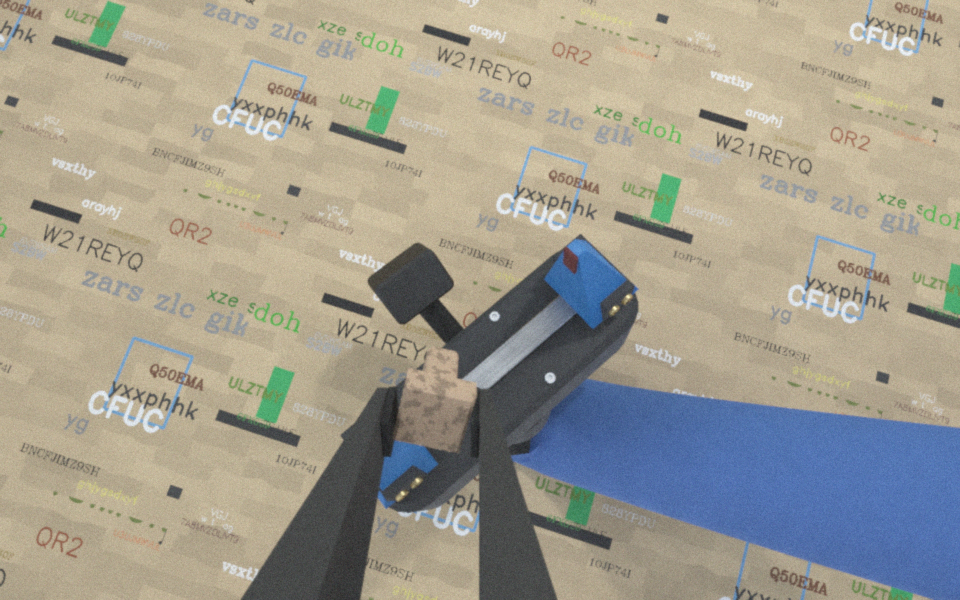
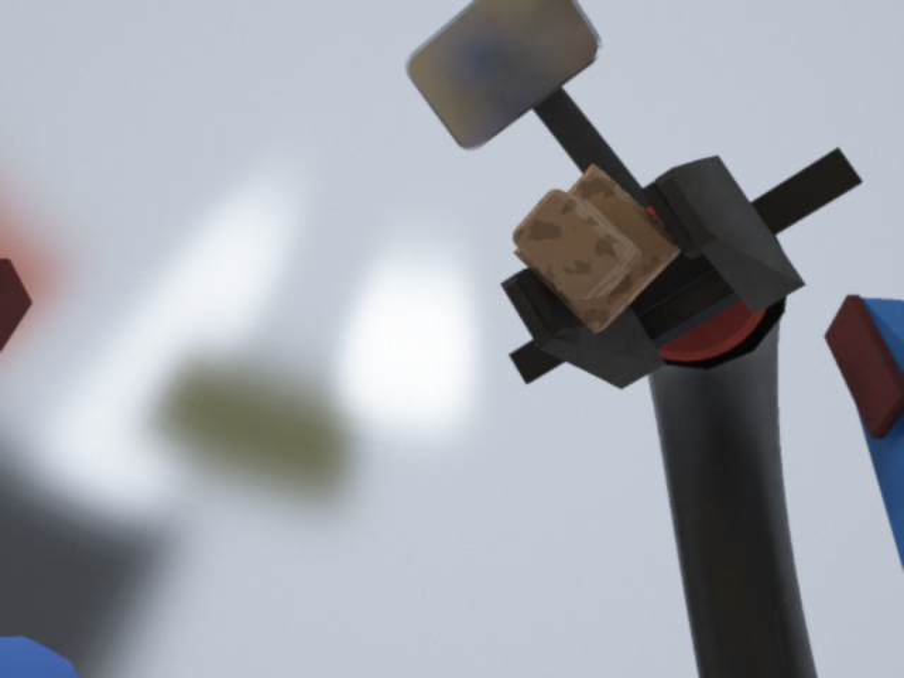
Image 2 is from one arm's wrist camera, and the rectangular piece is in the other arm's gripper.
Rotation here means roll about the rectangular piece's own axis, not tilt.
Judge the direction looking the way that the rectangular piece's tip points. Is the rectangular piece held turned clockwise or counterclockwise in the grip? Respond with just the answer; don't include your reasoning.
clockwise

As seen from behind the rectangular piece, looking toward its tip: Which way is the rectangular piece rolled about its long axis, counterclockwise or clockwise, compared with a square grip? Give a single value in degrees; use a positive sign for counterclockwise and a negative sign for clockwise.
-14

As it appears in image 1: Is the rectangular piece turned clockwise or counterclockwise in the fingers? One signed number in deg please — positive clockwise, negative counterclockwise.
14
